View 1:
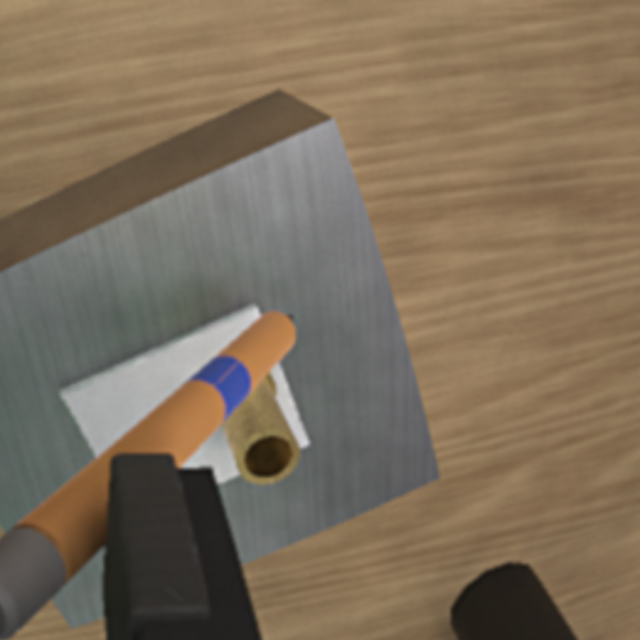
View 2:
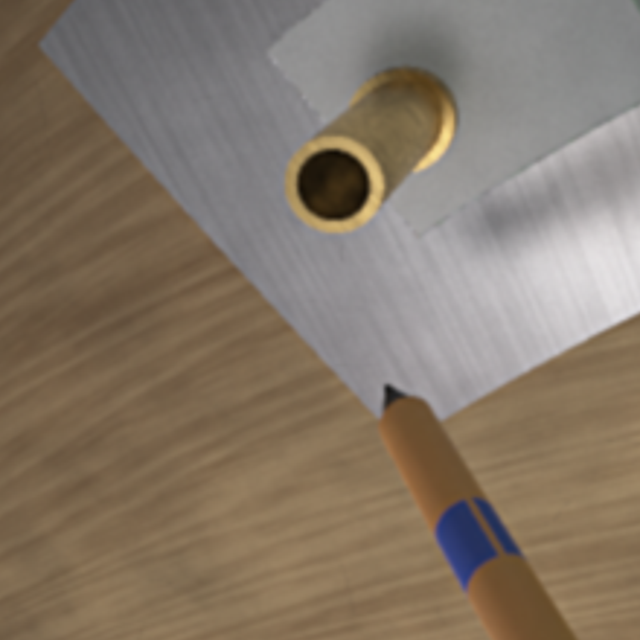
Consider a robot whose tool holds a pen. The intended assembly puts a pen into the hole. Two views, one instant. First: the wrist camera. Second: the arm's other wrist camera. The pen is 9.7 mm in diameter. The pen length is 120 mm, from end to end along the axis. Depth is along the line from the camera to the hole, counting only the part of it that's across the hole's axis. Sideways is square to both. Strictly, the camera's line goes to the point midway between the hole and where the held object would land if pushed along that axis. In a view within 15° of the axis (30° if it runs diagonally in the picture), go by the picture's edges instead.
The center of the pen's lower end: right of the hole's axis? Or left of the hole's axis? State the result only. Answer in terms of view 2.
right

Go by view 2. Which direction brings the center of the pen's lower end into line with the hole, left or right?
left

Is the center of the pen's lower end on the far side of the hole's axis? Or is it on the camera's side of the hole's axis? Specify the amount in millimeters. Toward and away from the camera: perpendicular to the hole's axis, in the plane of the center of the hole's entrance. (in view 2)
27 mm to the far side

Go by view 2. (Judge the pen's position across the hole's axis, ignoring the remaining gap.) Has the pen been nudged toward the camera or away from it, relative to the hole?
Away from it

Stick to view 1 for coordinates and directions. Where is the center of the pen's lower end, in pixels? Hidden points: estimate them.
(290, 317)

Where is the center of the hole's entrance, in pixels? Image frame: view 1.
(268, 457)

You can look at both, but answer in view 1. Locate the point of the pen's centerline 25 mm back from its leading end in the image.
(257, 350)

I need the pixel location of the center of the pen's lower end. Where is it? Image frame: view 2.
(386, 386)

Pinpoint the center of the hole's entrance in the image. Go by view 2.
(333, 185)

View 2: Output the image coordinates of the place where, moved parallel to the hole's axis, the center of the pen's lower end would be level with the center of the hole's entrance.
(387, 385)

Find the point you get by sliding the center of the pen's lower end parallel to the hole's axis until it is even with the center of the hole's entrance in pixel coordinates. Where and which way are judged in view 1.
(290, 316)

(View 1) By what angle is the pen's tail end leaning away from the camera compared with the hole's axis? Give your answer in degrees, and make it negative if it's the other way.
-23

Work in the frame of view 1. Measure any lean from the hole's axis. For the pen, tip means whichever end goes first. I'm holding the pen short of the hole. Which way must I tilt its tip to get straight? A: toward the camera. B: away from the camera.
A
